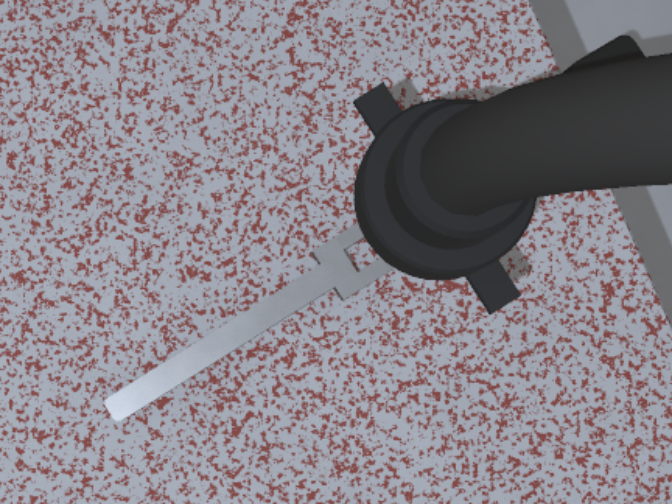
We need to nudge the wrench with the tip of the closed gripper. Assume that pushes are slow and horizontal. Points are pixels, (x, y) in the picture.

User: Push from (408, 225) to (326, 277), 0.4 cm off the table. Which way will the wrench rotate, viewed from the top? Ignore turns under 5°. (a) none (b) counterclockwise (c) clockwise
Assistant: a
